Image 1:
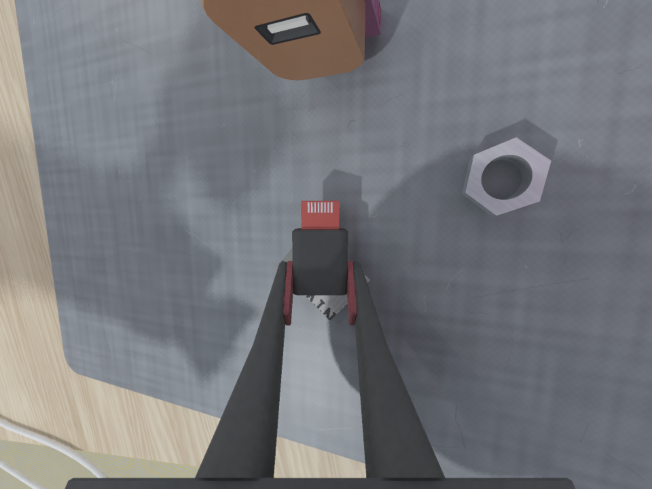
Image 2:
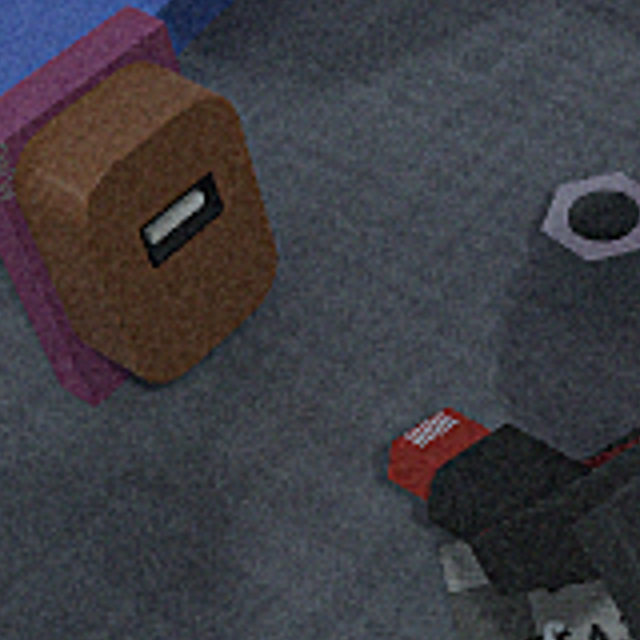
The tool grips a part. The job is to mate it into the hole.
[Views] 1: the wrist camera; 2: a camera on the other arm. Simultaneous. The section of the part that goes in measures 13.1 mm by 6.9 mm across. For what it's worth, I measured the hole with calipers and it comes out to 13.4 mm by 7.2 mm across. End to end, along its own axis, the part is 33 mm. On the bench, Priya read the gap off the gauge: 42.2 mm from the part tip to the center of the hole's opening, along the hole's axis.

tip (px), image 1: (320, 200)
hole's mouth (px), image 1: (288, 30)
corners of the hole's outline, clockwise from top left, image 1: (257, 27), (307, 14), (318, 32), (271, 43)
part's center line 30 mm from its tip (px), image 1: (320, 283)
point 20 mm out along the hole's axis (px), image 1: (289, 113)
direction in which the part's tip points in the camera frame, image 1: [0.00, -0.99, -0.14]
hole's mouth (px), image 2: (182, 220)
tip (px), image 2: (417, 441)
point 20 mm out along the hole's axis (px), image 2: (280, 273)
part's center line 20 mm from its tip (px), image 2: (521, 500)
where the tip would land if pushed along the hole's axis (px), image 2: (216, 327)
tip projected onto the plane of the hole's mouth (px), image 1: (319, 72)

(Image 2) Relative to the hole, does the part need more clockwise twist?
No.

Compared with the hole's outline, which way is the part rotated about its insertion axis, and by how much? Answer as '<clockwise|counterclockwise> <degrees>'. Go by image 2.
clockwise 20

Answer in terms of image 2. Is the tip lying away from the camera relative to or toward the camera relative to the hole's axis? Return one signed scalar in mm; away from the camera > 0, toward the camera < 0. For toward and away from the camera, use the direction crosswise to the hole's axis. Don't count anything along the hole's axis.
20.9

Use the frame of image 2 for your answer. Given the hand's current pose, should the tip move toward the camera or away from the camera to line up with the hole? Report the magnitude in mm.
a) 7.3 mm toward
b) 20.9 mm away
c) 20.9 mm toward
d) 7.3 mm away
c

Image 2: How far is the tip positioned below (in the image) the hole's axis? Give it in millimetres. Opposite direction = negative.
12.0
